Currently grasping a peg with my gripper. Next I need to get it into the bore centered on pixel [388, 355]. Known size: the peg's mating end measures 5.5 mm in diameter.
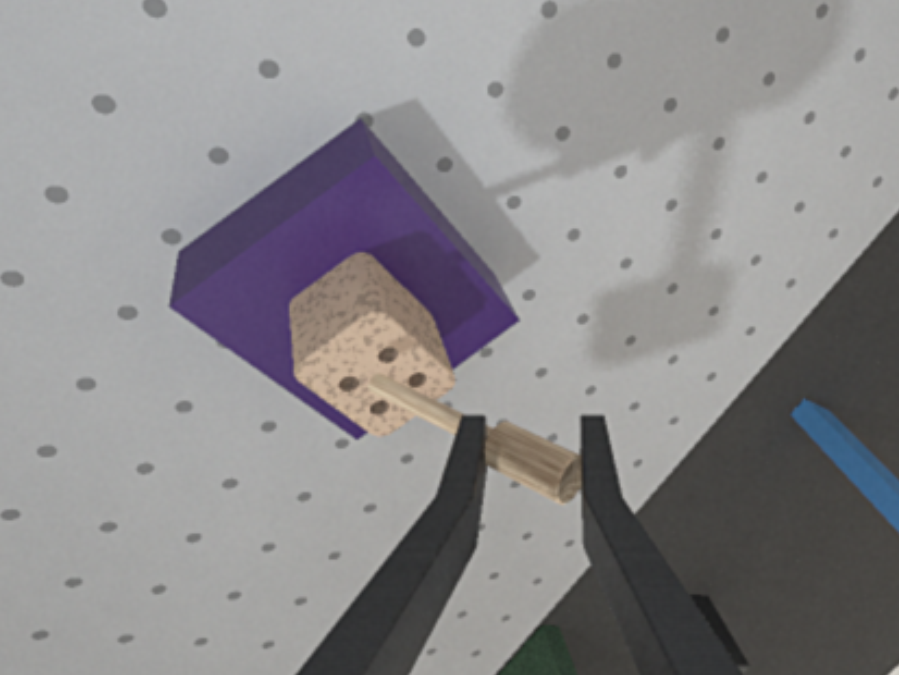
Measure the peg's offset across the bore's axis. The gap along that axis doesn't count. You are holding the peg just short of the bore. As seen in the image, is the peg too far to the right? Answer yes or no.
No

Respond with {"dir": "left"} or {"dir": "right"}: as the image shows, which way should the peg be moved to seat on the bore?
{"dir": "right"}

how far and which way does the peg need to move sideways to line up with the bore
4.9 mm right

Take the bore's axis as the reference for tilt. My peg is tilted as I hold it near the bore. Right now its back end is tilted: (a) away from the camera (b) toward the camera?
b

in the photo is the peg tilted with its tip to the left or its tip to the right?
left

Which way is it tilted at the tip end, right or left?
left

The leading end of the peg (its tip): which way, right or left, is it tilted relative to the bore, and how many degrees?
Left, 32°
